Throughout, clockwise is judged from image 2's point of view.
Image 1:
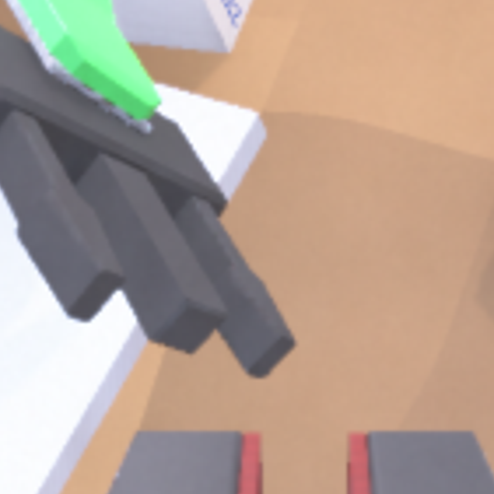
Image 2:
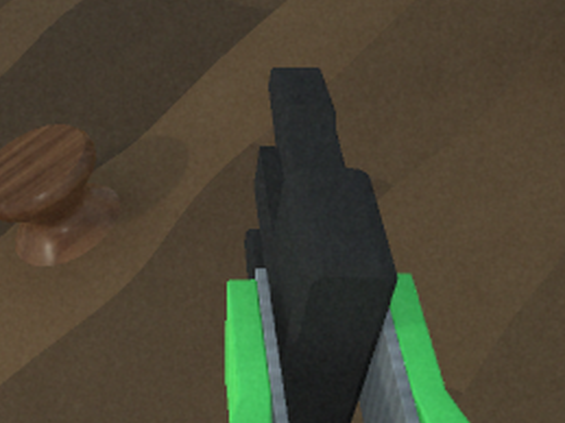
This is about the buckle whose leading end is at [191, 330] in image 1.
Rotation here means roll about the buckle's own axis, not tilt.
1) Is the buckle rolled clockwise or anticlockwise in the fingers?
clockwise
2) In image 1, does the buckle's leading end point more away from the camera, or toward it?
toward
